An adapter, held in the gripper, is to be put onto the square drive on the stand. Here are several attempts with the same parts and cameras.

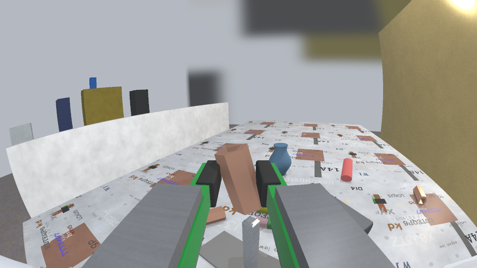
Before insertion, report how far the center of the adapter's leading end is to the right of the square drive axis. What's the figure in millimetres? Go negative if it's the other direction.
-1
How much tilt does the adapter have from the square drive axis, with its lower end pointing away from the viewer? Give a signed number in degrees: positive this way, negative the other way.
-2
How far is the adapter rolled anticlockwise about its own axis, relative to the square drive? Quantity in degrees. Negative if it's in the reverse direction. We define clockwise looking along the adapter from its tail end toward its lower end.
23
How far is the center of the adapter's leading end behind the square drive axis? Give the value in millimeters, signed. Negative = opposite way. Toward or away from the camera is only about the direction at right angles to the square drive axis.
-1
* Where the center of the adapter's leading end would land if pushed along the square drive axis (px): (249, 220)
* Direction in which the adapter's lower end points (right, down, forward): [0.28, 0.94, 0.17]

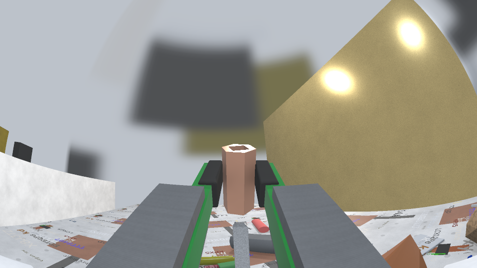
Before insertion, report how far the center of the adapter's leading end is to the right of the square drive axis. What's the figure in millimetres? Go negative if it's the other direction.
0
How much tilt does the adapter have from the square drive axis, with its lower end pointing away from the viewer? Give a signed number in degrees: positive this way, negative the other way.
28
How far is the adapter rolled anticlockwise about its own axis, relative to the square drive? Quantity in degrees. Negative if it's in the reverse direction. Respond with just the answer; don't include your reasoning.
18
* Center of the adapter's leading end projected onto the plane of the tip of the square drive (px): (239, 221)
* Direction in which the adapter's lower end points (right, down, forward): [0.00, 0.98, 0.18]

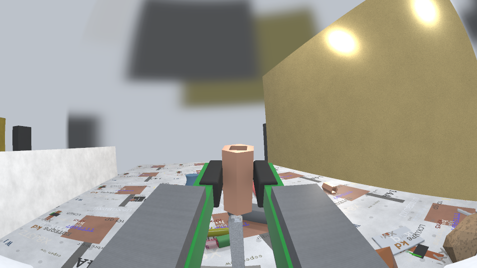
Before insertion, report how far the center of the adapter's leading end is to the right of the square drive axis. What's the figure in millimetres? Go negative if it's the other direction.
3
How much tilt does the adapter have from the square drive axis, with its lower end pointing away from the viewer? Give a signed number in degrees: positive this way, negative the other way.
12
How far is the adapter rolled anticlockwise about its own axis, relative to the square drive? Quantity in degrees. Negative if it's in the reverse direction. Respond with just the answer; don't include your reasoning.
-5
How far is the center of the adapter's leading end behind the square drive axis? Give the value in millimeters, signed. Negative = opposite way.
-3
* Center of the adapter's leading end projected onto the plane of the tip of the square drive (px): (239, 218)
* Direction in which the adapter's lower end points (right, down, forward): [0.00, 0.98, 0.18]

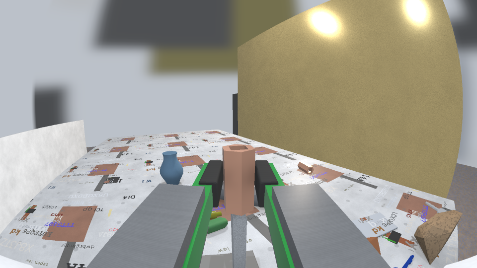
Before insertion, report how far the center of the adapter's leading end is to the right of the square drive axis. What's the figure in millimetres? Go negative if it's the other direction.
0
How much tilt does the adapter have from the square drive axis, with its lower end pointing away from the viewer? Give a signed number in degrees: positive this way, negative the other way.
0
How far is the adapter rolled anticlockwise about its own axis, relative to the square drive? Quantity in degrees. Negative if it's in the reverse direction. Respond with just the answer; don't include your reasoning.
0
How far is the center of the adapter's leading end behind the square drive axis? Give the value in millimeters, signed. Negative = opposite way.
0
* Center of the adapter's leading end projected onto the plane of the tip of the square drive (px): (238, 212)
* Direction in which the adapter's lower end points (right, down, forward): [0.01, 0.99, 0.15]

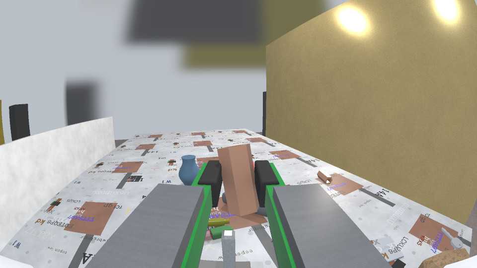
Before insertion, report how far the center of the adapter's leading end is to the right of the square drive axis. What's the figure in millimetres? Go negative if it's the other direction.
11
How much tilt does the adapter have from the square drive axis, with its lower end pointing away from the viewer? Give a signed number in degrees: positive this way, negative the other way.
-12
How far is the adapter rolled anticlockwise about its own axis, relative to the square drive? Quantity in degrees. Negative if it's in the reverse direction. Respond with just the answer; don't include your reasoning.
-14
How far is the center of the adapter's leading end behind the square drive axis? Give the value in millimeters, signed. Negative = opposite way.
-4
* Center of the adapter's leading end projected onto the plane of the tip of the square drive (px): (244, 236)
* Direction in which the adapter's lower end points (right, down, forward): [0.16, 0.99, -0.03]

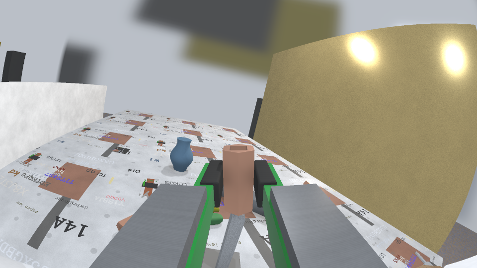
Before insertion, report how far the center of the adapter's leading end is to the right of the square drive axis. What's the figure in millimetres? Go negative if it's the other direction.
-1
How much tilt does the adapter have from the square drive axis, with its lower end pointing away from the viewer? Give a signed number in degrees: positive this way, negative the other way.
3
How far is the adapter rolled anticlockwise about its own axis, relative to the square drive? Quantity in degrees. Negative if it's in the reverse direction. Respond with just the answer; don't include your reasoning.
-3
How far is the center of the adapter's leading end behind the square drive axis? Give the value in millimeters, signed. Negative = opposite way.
-2
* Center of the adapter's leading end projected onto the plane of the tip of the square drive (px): (236, 214)
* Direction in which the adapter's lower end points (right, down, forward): [0.00, 0.98, 0.18]

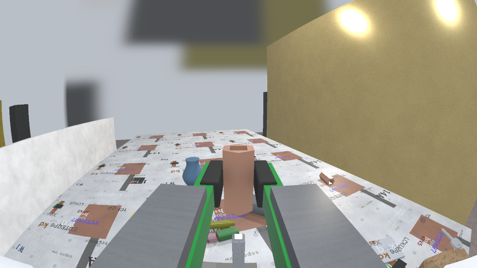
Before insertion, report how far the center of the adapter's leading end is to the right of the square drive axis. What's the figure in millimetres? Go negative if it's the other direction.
0
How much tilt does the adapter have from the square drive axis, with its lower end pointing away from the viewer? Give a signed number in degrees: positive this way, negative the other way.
0
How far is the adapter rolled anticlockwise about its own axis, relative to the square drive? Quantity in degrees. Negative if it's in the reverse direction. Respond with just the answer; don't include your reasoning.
0
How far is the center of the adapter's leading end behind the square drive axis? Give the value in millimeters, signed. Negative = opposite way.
0
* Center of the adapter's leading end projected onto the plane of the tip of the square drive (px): (238, 236)
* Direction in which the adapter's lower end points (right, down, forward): [0.00, 0.98, 0.18]

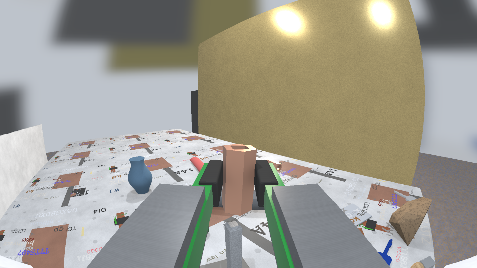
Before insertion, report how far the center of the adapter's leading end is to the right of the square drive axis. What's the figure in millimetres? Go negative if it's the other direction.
2
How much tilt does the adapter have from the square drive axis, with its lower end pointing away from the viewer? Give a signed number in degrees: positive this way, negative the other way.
-2
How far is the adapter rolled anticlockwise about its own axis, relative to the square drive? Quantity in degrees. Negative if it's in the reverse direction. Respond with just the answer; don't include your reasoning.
-10
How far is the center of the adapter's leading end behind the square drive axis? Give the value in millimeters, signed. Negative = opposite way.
6
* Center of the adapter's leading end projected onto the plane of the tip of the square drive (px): (236, 218)
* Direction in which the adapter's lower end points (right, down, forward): [-0.05, 0.99, 0.14]
